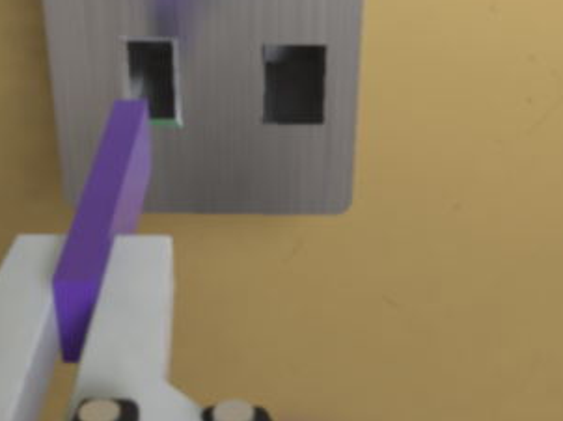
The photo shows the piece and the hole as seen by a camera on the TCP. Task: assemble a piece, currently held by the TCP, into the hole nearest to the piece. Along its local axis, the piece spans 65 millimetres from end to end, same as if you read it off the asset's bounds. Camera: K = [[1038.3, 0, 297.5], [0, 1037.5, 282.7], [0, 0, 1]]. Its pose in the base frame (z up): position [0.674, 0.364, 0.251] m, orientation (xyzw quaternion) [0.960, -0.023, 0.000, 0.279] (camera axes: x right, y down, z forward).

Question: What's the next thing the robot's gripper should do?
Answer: It's lined up and straight, so slide it straight in.
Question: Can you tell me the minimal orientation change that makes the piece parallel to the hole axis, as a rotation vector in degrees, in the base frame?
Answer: [0, 0, 0]
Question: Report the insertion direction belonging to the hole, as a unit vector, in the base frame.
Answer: [0.00, 0.00, -1.00]
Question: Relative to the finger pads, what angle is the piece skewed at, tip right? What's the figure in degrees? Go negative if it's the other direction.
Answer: 0
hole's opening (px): [151, 83]
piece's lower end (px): [133, 133]
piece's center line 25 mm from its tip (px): [116, 193]
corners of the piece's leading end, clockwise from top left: [115, 98], [147, 98], [151, 166], [121, 165]
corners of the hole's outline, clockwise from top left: [125, 42], [172, 43], [175, 121], [131, 121]
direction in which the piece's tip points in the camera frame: [-0.01, -0.54, 0.84]
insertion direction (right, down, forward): [-0.01, -0.54, 0.84]
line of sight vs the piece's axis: 25°
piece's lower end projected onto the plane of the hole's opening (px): [149, 79]
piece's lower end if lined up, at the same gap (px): [135, 136]
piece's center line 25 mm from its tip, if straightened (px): [116, 193]
